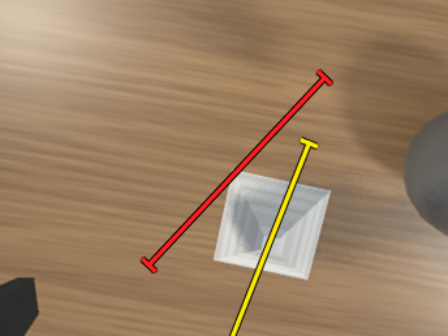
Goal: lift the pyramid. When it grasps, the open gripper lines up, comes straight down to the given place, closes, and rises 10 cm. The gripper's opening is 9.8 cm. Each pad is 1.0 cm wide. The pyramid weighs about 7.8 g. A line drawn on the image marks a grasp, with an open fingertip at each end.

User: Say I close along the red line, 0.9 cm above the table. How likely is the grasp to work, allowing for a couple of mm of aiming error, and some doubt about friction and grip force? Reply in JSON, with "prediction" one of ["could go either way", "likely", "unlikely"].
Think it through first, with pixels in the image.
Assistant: Open fingertips: (148, 265) and (324, 77)
Way in: clear.
Between the pads: nothing. They close 0.6 cm short of it.
Answer: {"prediction": "unlikely"}
